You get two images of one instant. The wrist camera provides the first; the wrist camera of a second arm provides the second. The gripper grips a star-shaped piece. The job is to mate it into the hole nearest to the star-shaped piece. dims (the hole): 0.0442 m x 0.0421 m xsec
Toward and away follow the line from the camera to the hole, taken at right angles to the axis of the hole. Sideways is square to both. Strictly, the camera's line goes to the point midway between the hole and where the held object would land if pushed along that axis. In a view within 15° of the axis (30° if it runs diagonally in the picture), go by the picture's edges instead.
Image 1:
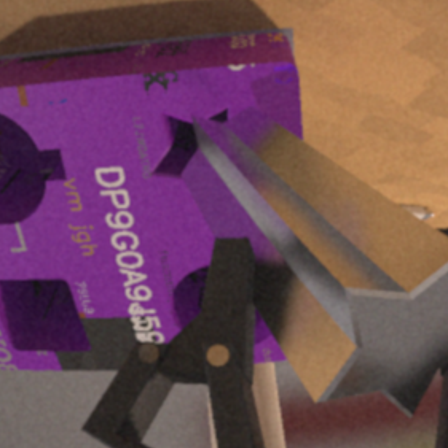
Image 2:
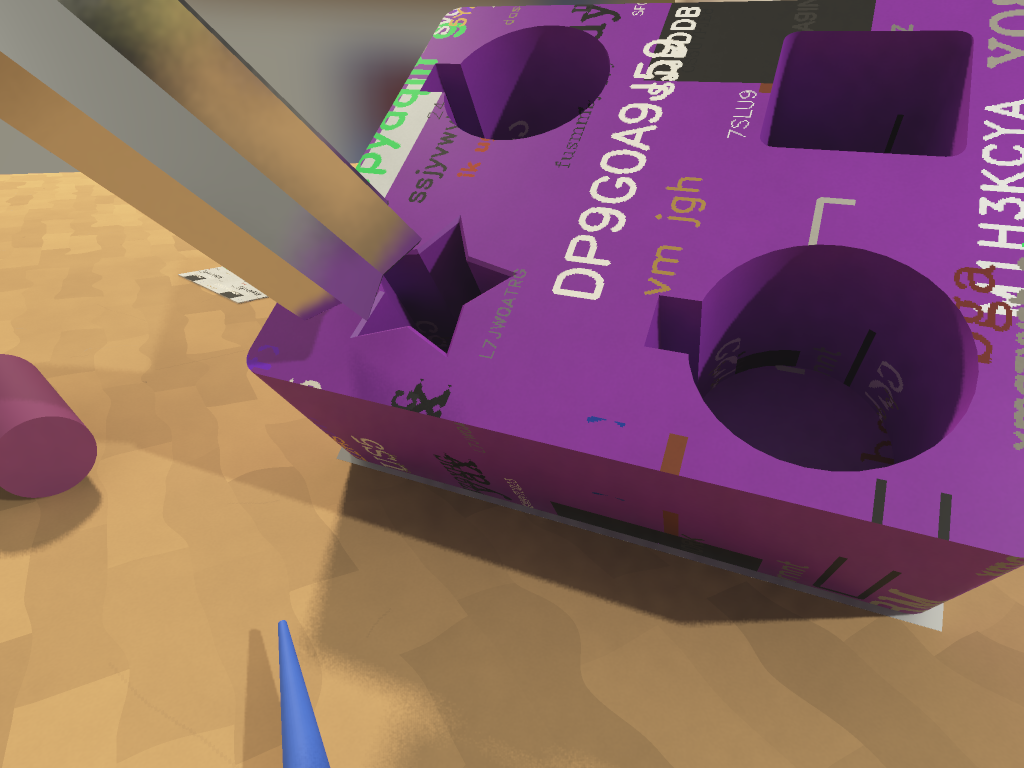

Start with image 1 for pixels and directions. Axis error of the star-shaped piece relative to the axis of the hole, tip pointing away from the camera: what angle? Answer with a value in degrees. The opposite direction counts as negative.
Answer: +10
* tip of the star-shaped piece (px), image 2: (361, 266)
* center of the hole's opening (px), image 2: (427, 284)
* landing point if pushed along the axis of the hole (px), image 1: (227, 138)
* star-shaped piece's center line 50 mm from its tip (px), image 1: (263, 191)
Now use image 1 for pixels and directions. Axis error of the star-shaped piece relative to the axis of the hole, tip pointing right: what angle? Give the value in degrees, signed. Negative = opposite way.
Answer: -14
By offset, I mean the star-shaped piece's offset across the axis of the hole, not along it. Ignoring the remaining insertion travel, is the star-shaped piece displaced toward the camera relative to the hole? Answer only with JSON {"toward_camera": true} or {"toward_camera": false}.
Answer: {"toward_camera": true}
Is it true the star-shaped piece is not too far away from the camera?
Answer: Yes
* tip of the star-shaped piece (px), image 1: (226, 150)
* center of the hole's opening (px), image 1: (200, 153)
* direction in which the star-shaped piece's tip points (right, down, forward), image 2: [0.50, 0.42, 0.75]
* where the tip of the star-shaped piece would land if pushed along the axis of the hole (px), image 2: (381, 295)
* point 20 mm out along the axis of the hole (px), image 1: (196, 173)
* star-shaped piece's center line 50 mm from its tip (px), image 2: (186, 122)
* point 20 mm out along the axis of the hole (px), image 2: (398, 235)
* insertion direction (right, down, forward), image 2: [0.23, 0.47, 0.86]
